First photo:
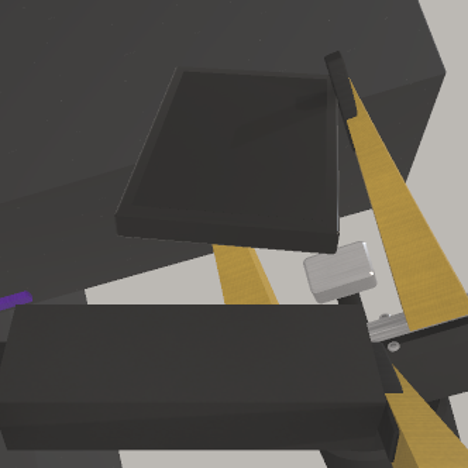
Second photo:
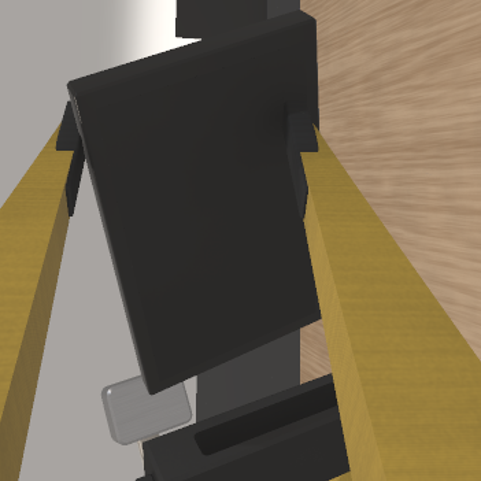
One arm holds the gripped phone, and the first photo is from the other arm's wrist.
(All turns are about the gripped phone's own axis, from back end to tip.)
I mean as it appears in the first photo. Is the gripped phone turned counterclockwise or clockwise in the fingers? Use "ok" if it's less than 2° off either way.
Clockwise
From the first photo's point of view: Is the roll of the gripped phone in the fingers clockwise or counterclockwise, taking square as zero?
Clockwise
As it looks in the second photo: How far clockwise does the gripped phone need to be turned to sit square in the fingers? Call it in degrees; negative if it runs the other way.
24
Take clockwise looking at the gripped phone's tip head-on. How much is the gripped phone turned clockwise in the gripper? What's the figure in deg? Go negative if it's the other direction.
24
